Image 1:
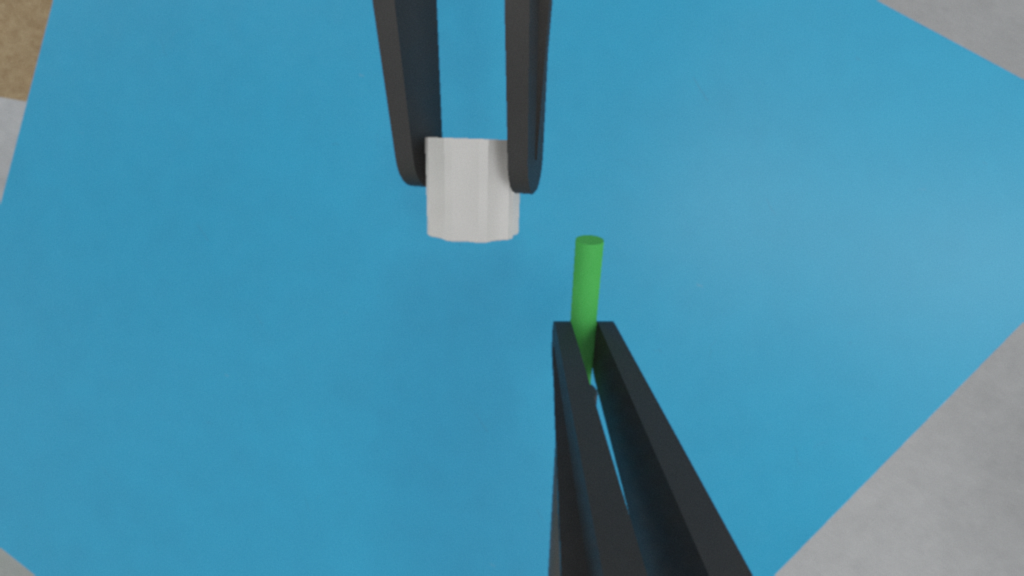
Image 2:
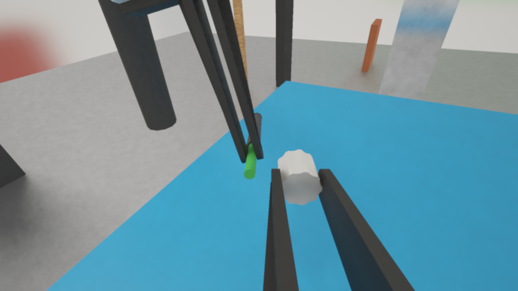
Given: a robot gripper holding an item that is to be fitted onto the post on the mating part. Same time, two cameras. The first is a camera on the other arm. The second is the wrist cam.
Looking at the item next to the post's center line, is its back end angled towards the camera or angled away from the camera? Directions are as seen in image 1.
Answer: Away
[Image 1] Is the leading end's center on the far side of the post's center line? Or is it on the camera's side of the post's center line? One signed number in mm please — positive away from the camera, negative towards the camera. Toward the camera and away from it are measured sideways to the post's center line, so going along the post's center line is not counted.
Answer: -2
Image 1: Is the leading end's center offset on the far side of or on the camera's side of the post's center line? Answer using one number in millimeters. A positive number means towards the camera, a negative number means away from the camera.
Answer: 2
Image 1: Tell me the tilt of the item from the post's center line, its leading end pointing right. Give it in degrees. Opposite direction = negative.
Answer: -1
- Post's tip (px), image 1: [589, 239]
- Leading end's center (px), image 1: [472, 233]
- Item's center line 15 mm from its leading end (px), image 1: [473, 174]
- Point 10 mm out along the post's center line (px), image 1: [592, 202]
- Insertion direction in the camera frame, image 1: [0.00, 0.90, 0.44]
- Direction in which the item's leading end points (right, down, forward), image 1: [-0.03, 0.96, 0.29]
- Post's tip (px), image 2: [249, 174]
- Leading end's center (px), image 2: [295, 164]
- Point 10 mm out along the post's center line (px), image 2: [248, 182]
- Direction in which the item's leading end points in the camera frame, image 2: [0.01, -0.48, 0.88]
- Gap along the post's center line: 2 mm
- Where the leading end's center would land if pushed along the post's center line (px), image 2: [295, 163]
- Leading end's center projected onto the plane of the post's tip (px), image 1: [473, 240]
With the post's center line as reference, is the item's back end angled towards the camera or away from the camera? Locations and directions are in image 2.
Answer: Away
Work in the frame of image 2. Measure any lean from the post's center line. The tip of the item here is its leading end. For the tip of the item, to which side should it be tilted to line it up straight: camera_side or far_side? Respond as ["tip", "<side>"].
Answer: ["tip", "far_side"]
